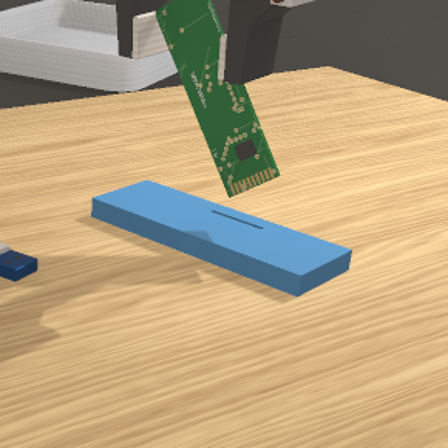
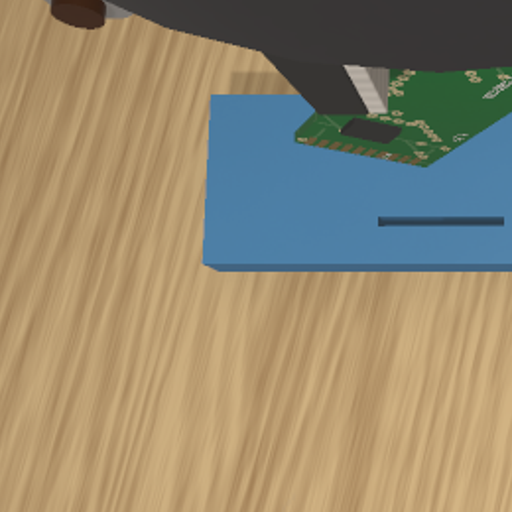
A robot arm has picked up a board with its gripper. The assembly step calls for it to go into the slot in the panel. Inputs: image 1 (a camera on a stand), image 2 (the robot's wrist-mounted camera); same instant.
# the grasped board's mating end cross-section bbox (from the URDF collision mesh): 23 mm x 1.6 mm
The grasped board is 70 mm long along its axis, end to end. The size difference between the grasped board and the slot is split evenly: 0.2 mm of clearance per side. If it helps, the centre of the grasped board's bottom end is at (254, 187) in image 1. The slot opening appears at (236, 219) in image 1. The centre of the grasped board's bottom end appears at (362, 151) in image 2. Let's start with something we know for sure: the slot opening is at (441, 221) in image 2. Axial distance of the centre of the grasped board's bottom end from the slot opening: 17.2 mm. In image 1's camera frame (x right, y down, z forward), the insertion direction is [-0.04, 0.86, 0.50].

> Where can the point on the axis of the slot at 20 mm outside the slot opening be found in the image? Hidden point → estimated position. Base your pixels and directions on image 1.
(243, 167)

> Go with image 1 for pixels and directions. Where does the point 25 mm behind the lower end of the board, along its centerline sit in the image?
(227, 119)

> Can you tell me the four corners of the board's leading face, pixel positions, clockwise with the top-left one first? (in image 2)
(294, 133), (425, 159), (425, 168), (293, 142)

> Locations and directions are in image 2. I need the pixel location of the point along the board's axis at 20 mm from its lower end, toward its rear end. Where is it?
(411, 112)

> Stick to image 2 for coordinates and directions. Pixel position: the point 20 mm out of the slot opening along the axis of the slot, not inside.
(422, 191)

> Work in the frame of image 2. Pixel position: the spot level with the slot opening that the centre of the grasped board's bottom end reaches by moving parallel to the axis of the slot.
(384, 180)

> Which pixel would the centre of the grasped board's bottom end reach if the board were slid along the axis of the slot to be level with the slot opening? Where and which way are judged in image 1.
(248, 233)

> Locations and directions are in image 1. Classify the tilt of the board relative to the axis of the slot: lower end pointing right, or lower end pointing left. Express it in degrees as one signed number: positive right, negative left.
29.0

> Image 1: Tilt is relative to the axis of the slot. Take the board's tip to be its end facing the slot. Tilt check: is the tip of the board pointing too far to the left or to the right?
right

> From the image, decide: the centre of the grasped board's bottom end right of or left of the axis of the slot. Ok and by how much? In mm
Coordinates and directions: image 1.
Right, 4.7 mm

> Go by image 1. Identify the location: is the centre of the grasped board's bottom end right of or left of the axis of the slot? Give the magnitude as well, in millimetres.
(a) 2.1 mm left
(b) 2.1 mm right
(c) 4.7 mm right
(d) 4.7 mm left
c

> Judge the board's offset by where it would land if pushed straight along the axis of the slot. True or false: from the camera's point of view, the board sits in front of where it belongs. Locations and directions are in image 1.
True

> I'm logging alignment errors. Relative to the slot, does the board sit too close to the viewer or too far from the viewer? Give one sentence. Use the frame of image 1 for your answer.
It sits too close to the viewer.

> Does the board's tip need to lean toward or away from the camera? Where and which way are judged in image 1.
It needs to lean away from the camera.

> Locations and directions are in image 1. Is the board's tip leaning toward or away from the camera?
It's leaning toward the camera.

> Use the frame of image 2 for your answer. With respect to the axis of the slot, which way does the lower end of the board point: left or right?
Left
